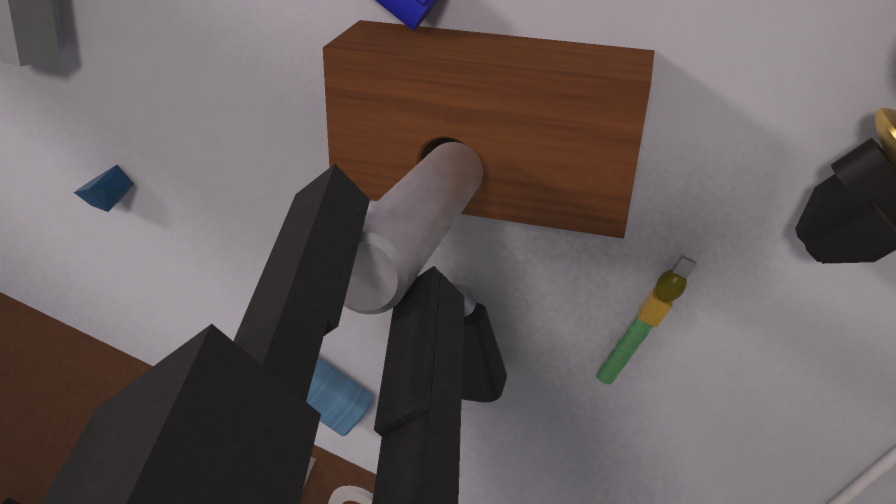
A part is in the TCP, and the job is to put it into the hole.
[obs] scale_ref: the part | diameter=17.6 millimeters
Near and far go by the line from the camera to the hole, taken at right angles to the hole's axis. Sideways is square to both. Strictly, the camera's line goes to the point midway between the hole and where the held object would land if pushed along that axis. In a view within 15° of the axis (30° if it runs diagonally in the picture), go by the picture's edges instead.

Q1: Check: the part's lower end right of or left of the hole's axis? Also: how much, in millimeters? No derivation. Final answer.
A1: right, 3 mm

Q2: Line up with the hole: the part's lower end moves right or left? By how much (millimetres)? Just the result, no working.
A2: left, 3 mm

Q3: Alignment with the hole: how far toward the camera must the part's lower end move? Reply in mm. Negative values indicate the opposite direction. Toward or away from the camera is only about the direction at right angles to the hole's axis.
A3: -6

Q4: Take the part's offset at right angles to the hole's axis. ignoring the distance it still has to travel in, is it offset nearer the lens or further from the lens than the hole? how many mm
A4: nearer the lens, 6 mm

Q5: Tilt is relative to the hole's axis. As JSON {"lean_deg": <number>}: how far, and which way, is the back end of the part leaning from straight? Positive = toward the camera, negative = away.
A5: {"lean_deg": 11}

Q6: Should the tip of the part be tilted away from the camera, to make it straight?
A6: No

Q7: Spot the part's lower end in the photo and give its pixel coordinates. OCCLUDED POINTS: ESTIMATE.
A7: (455, 169)

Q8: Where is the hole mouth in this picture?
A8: (447, 166)

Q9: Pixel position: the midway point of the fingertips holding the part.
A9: (383, 246)

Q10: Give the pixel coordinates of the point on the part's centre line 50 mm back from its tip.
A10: (412, 218)

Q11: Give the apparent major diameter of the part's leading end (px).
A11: 48 px

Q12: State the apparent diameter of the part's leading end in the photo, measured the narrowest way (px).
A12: 45 px

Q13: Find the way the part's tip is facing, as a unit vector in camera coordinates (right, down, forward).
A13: [0.21, -0.33, 0.92]

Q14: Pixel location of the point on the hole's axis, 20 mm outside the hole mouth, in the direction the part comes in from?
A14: (429, 194)

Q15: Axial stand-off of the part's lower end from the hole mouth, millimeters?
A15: 9 mm

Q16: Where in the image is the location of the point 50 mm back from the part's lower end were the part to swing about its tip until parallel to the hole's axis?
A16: (405, 254)

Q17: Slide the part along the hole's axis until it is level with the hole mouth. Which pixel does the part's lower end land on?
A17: (462, 157)
